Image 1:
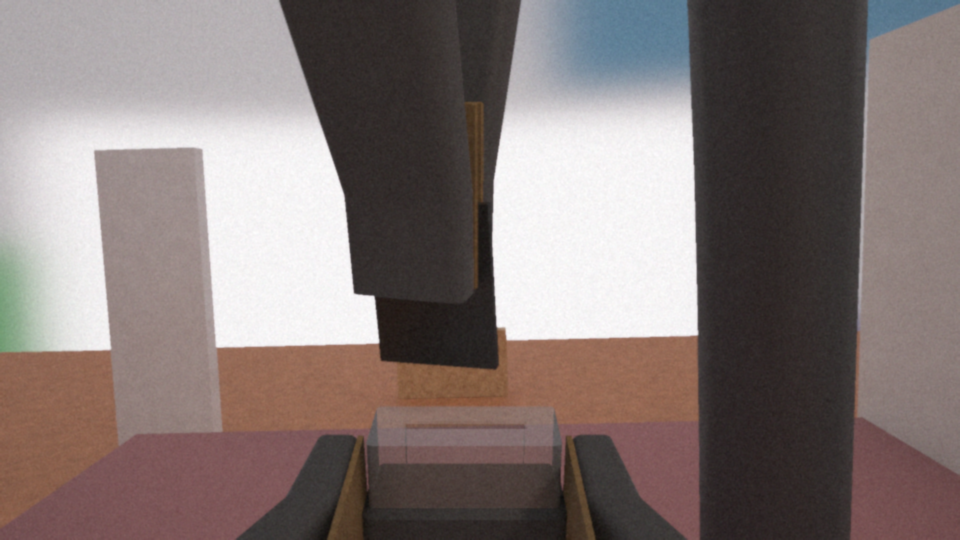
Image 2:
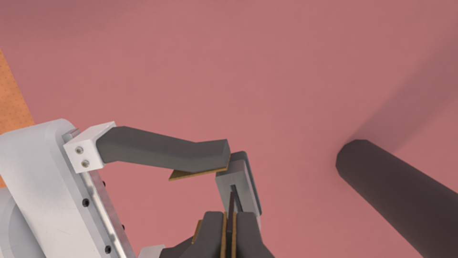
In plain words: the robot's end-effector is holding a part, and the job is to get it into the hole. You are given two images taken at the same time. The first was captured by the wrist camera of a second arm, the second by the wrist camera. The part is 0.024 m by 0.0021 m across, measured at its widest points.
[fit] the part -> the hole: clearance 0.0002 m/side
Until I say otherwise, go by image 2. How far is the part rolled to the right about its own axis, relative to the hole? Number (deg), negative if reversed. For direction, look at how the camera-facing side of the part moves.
17
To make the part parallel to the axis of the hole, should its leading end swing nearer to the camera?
Yes
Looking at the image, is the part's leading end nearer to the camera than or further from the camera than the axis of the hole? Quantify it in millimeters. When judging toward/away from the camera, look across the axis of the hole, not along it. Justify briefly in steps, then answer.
Image 2: leading end at (231, 213), hole at (238, 204)
Image 1: leading end at (438, 363), hole at (464, 424)
Let g be the gap along the axis, d the offset away from image 2's camera, and s the offset to the right in image 2
s ≈ -3.3 mm
In image 2 it looks 4.3 mm out along the axis: 0.54 g + 0.84 d + 0.01 s = 4.3
In image 1 it looks 11.7 mm out along the axis: 0.88 g - 0.14 d + 0.46 s = 11.7
Solving: g = 14.4 mm, d = -4.1 mm
Final answer: 4.1 mm nearer
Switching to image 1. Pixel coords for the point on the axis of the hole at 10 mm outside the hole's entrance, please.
(464, 379)
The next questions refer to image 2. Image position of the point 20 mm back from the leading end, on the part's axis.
(229, 238)
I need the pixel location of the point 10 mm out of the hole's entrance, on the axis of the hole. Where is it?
(238, 215)
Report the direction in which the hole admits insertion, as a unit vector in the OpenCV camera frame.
[0.03, -0.33, 0.94]
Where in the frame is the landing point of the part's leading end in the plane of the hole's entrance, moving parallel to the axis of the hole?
(232, 197)
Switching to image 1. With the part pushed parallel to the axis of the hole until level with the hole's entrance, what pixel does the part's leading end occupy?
(439, 429)
